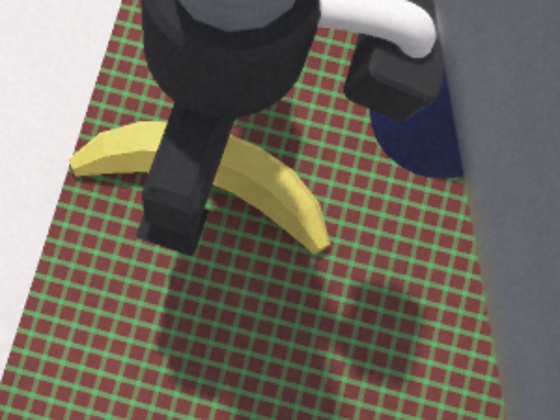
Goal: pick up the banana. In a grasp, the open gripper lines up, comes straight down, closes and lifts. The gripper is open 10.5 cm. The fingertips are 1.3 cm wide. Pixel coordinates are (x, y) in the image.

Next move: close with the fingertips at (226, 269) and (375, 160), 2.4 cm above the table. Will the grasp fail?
Yes
